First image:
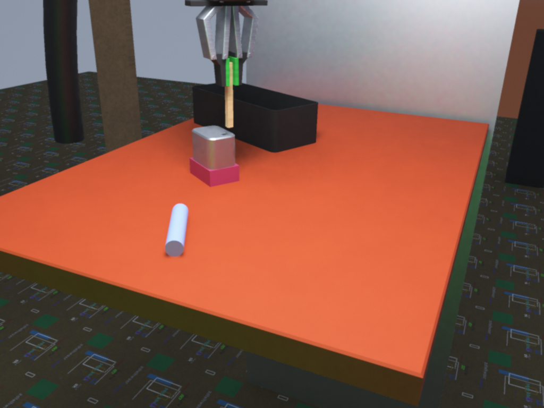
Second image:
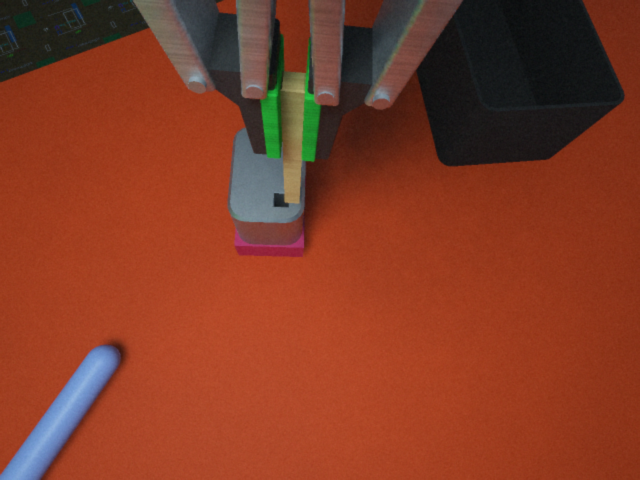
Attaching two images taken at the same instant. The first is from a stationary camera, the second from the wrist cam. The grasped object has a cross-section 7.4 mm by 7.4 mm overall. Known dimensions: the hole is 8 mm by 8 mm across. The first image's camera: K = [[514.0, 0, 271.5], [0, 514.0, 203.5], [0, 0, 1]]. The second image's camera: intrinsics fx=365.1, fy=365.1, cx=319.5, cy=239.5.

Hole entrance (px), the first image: (224, 134)
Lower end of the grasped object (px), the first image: (229, 127)
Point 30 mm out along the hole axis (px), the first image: (224, 111)
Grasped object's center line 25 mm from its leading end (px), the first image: (229, 107)
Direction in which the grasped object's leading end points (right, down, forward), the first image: [-0.02, 0.91, 0.40]
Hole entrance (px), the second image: (281, 199)
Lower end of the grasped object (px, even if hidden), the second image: (292, 196)
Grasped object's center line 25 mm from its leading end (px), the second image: (292, 173)
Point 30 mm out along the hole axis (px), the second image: (279, 172)
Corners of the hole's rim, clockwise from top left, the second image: (273, 192), (288, 193), (288, 207), (273, 206)
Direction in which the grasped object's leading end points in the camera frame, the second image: [-0.07, 0.31, 0.95]
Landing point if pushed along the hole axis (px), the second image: (292, 204)
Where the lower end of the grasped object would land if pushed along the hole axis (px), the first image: (229, 133)
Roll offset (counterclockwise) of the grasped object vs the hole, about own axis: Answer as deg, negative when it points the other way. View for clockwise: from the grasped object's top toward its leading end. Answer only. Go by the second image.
-2
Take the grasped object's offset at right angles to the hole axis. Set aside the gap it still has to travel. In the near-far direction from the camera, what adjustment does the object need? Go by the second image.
Move it farther from the camera.
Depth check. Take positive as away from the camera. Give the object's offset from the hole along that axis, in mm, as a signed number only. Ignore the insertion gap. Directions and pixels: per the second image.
-2.6
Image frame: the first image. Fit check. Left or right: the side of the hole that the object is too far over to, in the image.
Right
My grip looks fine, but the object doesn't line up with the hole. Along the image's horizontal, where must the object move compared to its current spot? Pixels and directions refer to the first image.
To the left of it.
